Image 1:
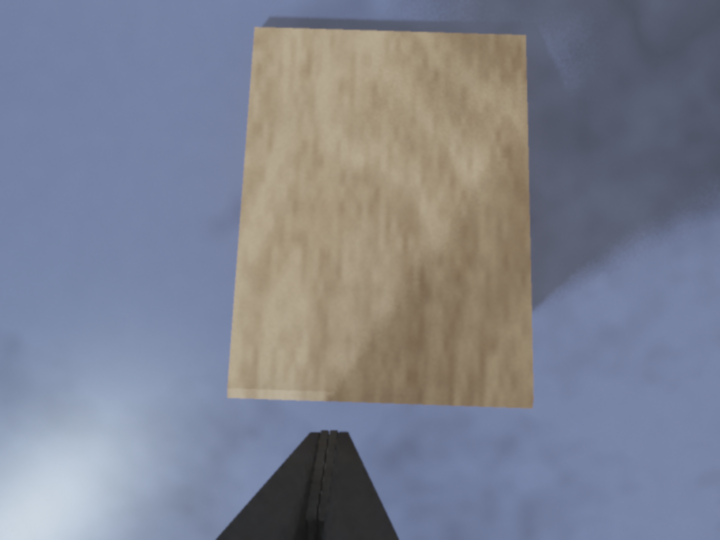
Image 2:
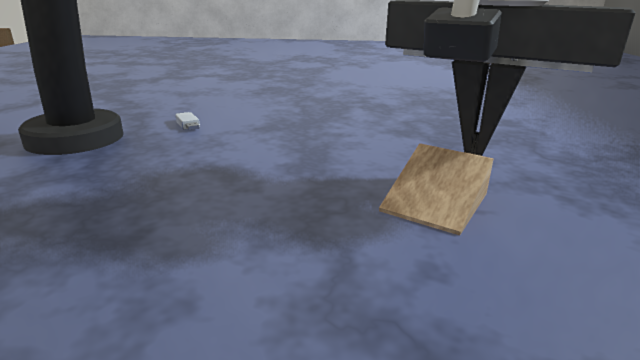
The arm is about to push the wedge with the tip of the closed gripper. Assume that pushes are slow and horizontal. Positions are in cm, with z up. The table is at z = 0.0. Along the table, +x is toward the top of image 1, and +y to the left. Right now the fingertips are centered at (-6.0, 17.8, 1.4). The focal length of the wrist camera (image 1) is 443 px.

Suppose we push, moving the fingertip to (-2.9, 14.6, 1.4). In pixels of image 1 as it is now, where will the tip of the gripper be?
(471, 315)

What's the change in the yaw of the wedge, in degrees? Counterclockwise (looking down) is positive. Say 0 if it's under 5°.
23

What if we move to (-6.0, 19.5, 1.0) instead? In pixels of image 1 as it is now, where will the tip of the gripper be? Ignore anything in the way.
(263, 432)
